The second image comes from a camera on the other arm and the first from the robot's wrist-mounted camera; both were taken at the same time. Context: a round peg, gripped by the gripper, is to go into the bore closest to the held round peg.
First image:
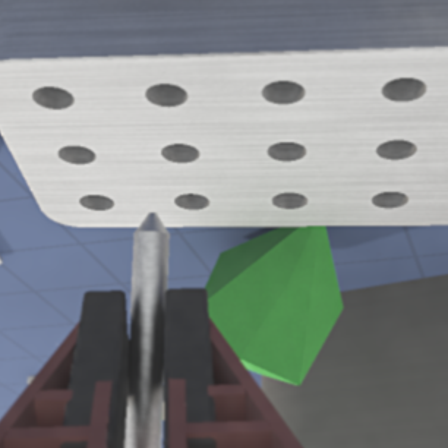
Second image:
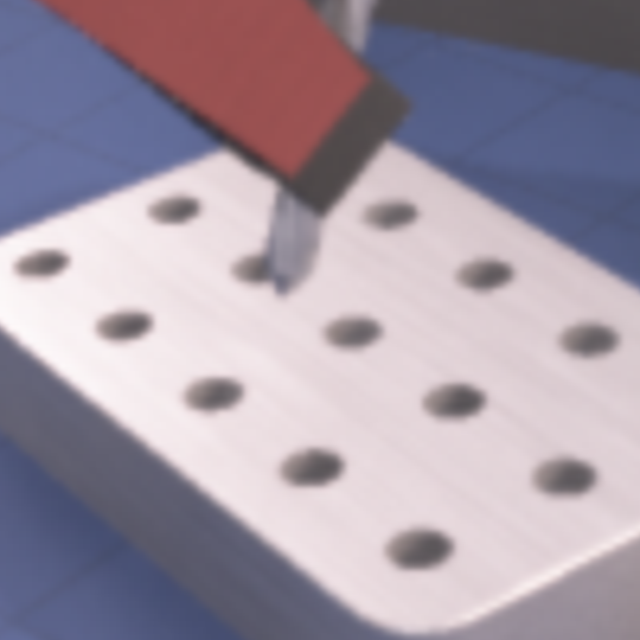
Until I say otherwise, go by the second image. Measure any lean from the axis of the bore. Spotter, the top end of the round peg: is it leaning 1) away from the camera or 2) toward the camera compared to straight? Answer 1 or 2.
1
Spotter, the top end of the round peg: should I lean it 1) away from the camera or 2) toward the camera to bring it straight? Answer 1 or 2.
2
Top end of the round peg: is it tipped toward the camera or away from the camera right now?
away
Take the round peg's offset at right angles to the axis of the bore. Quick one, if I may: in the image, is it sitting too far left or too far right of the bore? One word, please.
left
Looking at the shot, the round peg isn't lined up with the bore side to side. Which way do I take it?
Right
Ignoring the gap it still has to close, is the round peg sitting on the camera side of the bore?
Yes
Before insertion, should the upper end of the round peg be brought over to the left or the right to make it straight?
left
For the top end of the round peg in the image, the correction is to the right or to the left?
left
